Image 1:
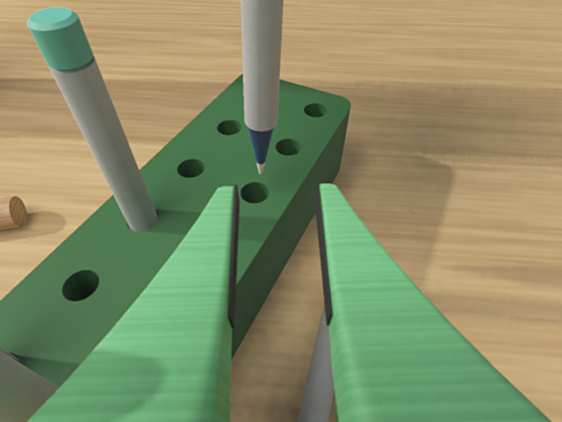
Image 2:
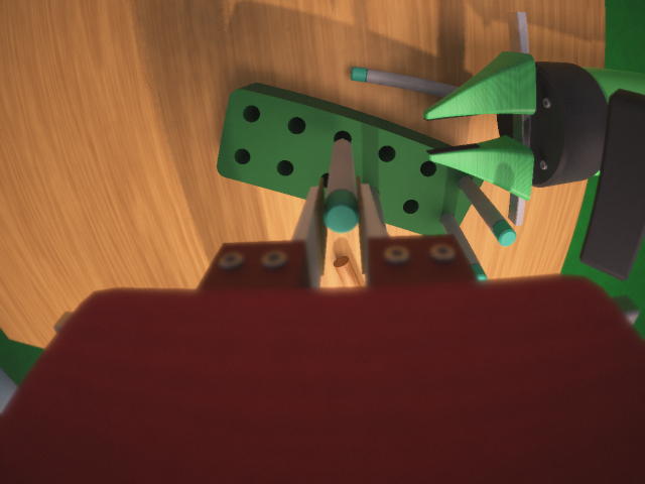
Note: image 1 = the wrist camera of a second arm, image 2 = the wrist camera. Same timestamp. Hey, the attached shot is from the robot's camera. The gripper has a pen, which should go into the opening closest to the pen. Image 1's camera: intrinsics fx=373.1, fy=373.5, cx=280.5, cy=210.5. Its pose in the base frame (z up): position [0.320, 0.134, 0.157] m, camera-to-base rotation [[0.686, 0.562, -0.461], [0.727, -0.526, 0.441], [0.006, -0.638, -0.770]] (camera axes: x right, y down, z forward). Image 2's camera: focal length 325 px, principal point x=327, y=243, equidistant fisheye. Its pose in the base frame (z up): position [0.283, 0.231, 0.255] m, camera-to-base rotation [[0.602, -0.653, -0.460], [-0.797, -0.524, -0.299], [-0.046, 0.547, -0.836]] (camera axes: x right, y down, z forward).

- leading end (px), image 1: x=260, y=173
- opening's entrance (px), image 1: x=254, y=192
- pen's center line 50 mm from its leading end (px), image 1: x=261, y=46
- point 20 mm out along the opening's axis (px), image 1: x=252, y=155
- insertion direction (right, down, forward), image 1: [-0.01, 0.64, 0.77]
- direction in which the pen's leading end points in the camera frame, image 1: [-0.05, 0.63, 0.77]
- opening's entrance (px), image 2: x=342, y=139
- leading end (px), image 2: x=342, y=139
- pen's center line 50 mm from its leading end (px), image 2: x=342, y=161
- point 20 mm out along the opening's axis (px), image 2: x=342, y=147
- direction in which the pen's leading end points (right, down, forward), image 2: [0.04, -0.51, 0.86]
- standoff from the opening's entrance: 11.3 mm
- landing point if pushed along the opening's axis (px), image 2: x=342, y=135
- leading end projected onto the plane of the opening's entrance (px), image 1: x=261, y=193
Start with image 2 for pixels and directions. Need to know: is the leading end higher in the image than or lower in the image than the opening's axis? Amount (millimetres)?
higher, 2.9 mm
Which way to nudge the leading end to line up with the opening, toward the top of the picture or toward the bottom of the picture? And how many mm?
down, 2.9 mm
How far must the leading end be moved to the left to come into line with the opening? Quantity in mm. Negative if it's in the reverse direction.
-0.2
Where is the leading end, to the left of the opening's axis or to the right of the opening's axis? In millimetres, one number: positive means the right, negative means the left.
-0.2
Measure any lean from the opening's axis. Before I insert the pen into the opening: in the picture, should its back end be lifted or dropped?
Dropped
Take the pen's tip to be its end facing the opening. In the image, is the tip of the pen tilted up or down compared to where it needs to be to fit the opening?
down
